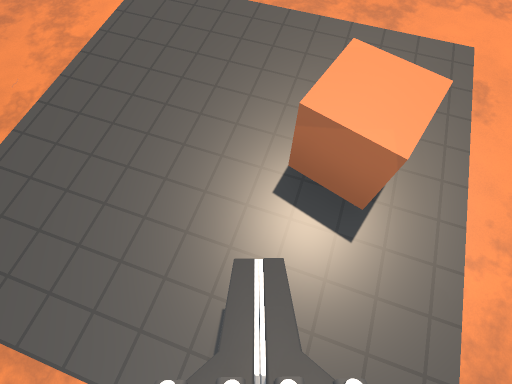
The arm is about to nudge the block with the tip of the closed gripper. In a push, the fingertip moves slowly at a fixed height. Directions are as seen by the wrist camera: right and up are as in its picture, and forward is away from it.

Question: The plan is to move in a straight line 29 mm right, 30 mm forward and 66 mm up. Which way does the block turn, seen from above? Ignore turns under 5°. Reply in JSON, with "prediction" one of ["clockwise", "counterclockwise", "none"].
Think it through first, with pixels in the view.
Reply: The push goes from (258, 270) to (316, 118).
In the view, it goes mostly up.
The center of mass is at (358, 129). Projected to the push's height, it's at (365, 116).
The push's line passes left of the center of mass.
Pushing up, left of the center of mass, turns it clockwise.
Answer: {"prediction": "clockwise"}
